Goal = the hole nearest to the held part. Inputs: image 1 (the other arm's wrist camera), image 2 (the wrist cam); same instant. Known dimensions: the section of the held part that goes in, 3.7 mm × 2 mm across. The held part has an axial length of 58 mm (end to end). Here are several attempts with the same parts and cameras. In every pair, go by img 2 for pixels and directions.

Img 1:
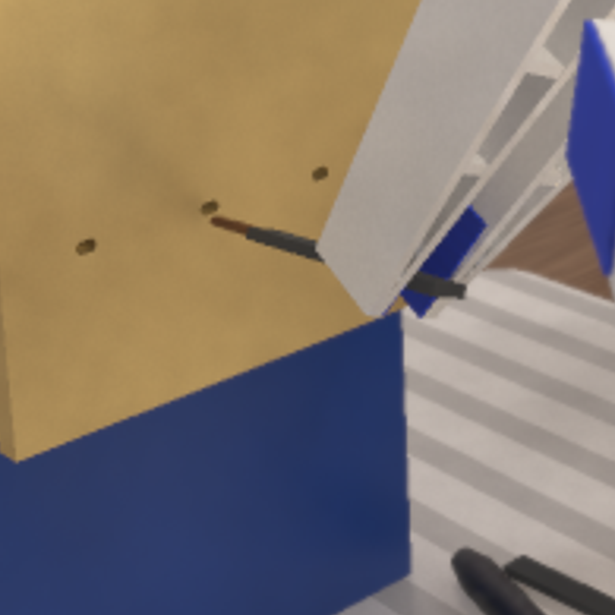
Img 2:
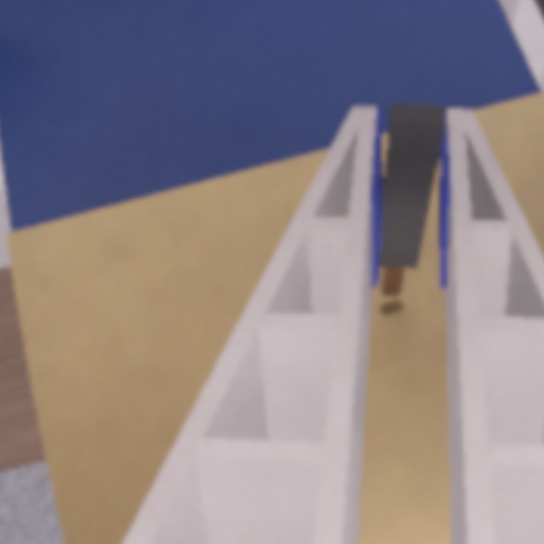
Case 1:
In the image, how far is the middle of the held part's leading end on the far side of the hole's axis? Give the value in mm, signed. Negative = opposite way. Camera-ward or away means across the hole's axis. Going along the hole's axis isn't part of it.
+1.7
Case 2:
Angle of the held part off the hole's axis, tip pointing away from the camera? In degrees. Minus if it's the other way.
+1.9
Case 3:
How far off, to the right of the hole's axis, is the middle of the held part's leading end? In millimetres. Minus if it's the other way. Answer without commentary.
-0.2
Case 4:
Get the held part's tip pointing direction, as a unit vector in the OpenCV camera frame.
[-0.08, 0.50, 0.86]

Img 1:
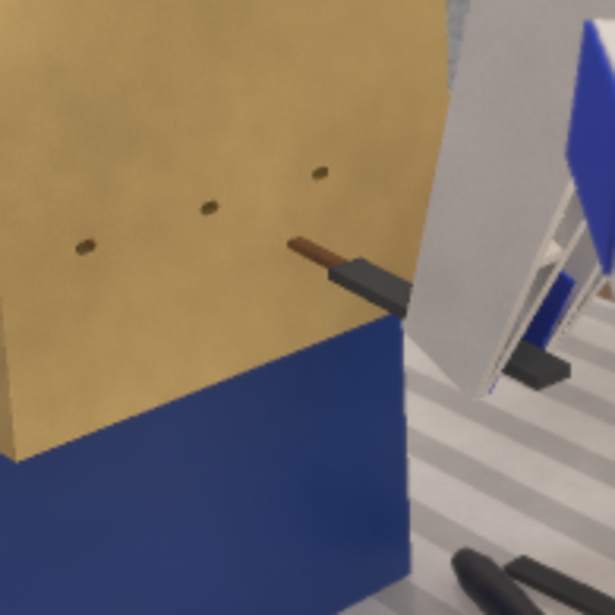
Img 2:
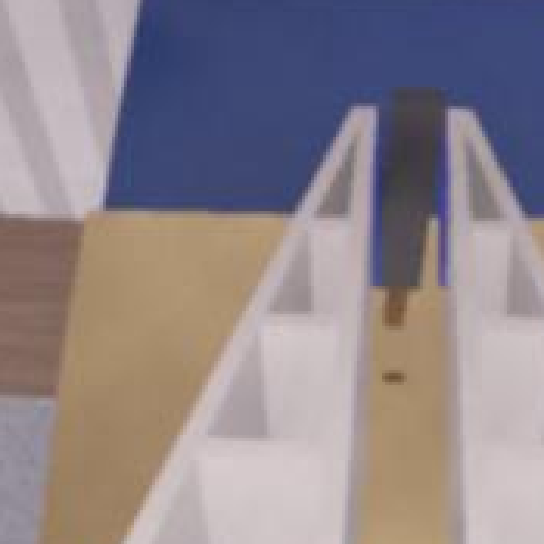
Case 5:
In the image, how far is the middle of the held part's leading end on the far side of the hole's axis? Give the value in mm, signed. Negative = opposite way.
+1.1
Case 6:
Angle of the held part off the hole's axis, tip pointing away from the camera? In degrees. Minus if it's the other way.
-5.2
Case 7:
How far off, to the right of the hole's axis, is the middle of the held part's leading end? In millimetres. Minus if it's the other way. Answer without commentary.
0.0
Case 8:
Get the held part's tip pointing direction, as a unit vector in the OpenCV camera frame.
[-0.07, 0.62, 0.78]

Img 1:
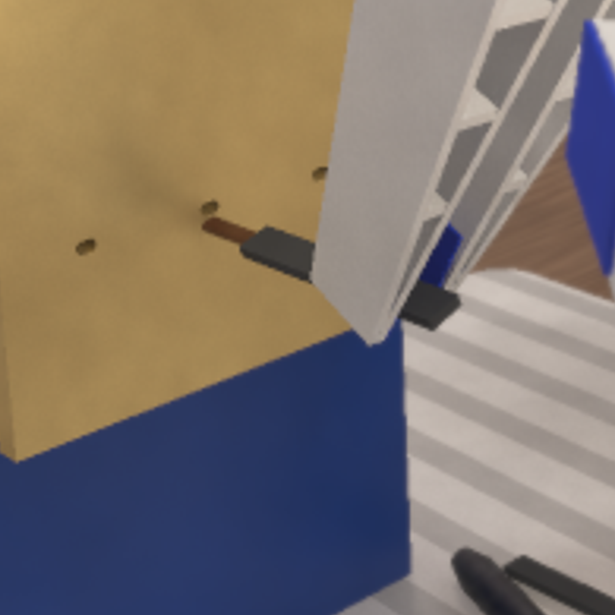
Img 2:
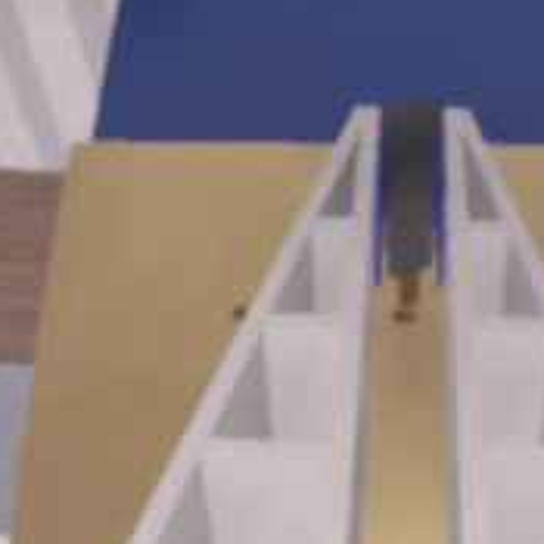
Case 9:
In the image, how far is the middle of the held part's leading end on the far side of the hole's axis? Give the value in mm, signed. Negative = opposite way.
+2.6
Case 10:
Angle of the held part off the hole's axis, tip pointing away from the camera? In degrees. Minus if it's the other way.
-0.5
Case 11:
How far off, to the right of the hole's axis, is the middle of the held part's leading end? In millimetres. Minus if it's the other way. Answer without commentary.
+0.9
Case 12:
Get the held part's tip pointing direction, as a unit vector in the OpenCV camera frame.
[-0.01, 0.53, 0.85]
